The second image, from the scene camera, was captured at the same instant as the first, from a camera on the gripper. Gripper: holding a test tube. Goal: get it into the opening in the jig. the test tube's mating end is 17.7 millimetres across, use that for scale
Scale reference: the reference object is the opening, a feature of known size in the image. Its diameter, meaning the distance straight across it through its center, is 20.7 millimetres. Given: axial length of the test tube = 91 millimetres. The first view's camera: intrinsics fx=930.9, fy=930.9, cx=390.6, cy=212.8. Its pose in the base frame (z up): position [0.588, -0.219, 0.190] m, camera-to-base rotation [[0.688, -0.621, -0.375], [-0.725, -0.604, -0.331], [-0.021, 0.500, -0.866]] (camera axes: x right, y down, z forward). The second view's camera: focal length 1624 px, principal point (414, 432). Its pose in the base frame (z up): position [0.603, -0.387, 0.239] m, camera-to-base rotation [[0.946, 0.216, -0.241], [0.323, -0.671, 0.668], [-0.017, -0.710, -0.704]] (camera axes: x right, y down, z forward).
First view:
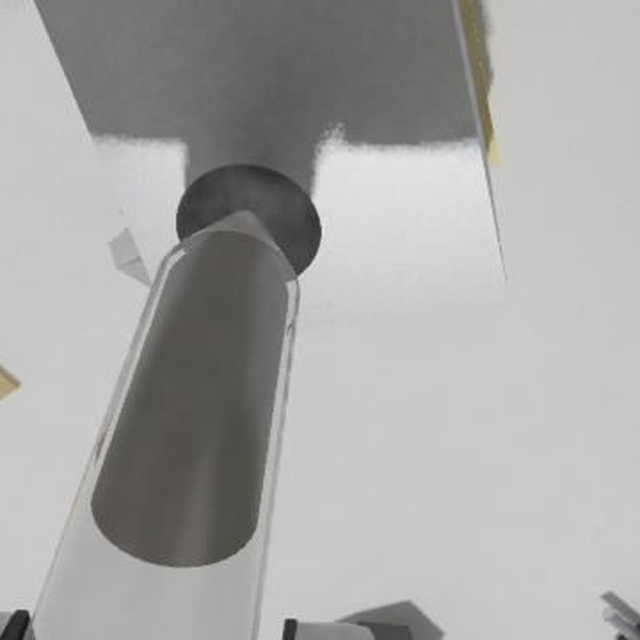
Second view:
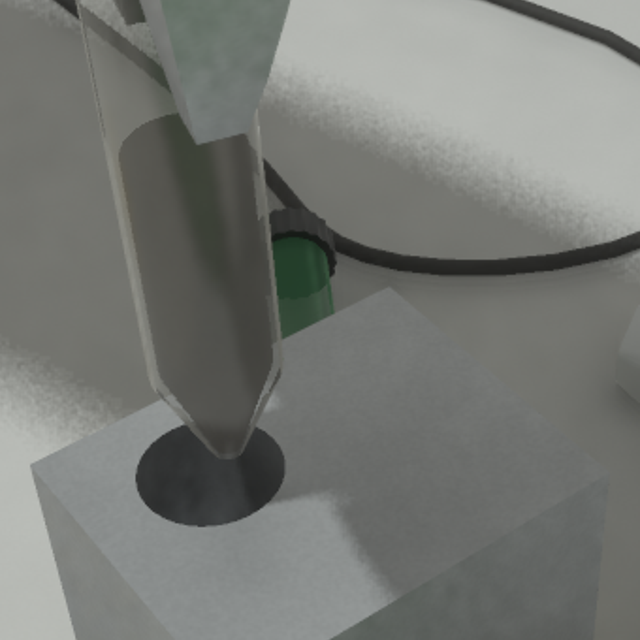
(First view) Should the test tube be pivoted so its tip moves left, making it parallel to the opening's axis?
no
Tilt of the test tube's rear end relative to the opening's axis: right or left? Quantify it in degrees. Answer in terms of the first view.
2 degrees right
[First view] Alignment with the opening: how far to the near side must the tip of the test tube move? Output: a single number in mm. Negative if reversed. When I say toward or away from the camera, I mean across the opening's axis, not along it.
-2.8
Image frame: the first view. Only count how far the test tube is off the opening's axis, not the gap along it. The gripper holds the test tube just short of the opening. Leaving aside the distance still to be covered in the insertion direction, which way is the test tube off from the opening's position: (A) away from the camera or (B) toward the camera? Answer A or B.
B
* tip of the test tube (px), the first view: (244, 224)
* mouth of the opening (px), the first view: (248, 229)
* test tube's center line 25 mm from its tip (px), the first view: (216, 338)
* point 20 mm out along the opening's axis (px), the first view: (223, 312)
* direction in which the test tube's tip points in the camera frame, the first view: [-0.01, -0.51, 0.86]
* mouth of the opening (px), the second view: (210, 470)
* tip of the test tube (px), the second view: (228, 447)
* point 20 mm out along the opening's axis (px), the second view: (194, 363)
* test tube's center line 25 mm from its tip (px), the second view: (208, 313)
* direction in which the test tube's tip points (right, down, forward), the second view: [0.02, 0.69, 0.73]
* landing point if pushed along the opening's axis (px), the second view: (230, 465)
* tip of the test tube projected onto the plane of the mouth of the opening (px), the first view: (248, 211)
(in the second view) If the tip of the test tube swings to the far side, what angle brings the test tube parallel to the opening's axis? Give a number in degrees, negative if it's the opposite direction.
-2
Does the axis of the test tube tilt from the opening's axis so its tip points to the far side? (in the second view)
yes
